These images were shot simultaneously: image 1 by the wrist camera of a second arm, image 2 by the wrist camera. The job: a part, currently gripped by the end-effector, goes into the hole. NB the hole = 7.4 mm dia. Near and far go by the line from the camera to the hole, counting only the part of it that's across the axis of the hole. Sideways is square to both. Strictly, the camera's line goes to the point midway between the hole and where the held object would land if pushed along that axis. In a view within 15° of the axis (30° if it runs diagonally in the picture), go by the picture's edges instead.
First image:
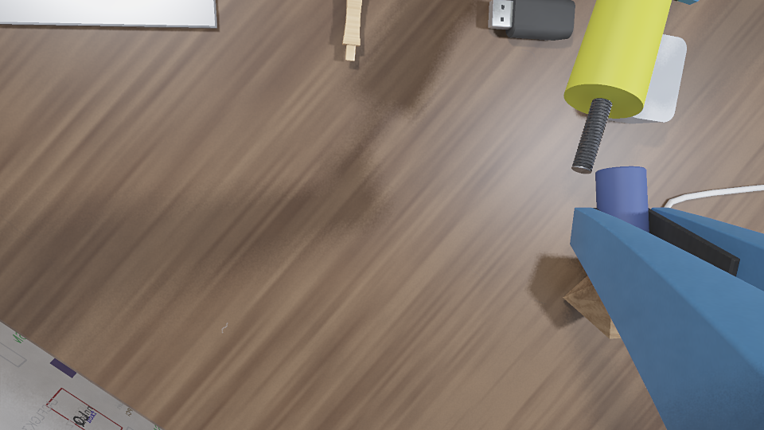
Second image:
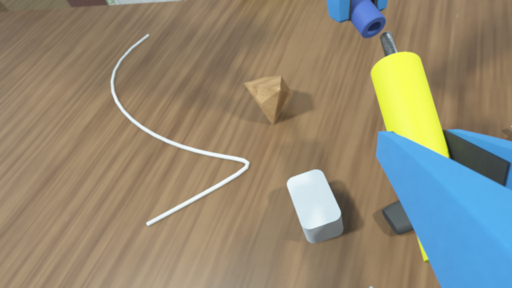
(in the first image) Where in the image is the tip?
(581, 170)

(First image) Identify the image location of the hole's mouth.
(620, 170)

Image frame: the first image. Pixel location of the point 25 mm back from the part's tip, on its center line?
(604, 93)

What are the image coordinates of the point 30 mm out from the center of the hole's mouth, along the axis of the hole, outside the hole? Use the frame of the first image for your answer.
(615, 67)

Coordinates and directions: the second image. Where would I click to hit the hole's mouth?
(374, 28)

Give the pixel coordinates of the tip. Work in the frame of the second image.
(385, 35)

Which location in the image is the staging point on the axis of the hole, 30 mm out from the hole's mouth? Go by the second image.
(408, 70)

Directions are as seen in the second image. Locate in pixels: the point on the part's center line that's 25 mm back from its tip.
(396, 73)

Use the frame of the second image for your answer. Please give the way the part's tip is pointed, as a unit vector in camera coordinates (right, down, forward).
[-0.02, -0.88, 0.48]

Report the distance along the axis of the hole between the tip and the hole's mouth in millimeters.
1.0 mm

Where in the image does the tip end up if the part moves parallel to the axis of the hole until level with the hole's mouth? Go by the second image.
(384, 34)

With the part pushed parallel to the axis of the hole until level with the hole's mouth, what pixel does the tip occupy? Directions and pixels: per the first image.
(581, 174)

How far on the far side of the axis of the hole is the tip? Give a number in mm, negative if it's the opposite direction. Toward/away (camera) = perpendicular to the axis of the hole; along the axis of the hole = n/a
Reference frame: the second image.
10.5

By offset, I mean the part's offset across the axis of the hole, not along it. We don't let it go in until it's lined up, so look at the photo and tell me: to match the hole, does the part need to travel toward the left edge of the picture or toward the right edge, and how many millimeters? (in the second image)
Toward the left edge, 1.8 mm

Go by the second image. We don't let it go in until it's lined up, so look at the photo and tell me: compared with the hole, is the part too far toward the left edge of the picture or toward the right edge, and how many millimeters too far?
Toward the right edge, 1.8 mm

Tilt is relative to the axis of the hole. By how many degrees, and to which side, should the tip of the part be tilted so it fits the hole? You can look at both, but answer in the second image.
15° to the left

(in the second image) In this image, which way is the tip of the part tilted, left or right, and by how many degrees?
Right, 15 degrees
